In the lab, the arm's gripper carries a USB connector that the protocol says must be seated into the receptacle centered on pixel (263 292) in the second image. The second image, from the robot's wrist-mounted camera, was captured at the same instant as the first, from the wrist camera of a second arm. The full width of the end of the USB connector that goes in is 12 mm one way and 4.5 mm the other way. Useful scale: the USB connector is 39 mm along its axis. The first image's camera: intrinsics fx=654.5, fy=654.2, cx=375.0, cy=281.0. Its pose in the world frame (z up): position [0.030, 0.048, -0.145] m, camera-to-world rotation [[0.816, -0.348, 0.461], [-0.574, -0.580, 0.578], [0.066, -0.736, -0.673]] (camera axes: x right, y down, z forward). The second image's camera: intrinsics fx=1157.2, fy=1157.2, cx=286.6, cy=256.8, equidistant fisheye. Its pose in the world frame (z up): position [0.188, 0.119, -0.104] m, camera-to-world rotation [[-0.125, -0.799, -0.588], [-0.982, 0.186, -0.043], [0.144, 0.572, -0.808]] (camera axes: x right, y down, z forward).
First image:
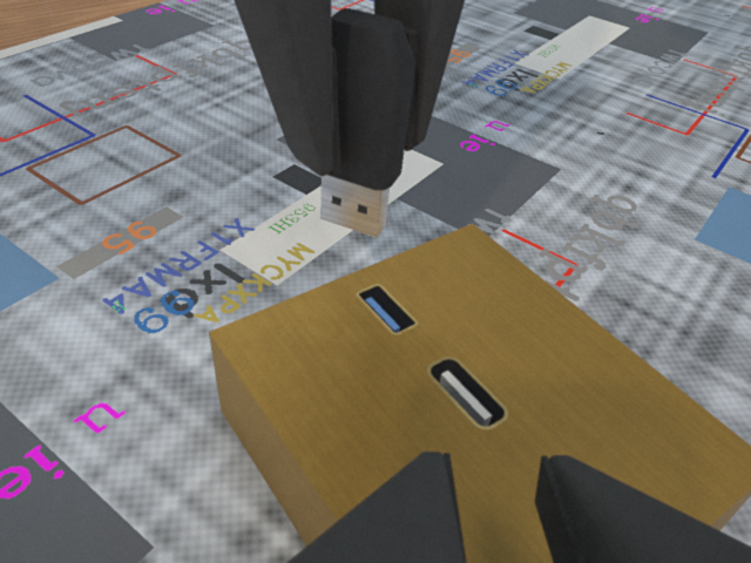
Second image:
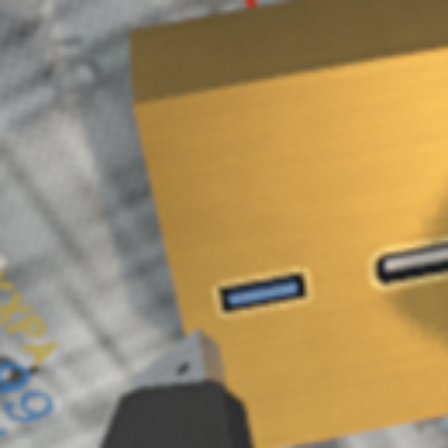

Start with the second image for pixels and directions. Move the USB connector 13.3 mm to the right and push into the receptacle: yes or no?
No. Roll the USB connector 31° clockwise, as seen from its back end. Then make that move, and push it straight in.

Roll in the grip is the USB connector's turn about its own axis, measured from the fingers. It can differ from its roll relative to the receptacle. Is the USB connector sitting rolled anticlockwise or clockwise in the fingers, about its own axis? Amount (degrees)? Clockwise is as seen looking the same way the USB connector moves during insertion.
anticlockwise, 31°
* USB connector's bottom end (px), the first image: (352, 222)
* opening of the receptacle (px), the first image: (386, 308)
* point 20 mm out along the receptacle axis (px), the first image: (395, 226)
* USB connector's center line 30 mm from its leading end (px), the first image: (362, 76)
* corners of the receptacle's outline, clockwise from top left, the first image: (357, 294), (378, 285), (416, 323), (395, 334)
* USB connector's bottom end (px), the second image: (175, 361)
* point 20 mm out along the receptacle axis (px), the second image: (283, 385)
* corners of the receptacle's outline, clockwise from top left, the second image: (216, 286), (304, 270), (308, 298), (222, 314)
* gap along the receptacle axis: 11.8 mm
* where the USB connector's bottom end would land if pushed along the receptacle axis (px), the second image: (170, 307)
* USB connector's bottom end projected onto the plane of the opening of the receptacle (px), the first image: (350, 268)

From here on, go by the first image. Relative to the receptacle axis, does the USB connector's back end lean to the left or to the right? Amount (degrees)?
right, 1°

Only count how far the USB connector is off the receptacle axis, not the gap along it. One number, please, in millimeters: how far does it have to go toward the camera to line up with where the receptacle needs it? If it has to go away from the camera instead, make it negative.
+10.8 mm

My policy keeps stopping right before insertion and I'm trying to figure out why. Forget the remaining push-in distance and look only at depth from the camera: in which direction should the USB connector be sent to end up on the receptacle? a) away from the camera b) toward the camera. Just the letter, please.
b
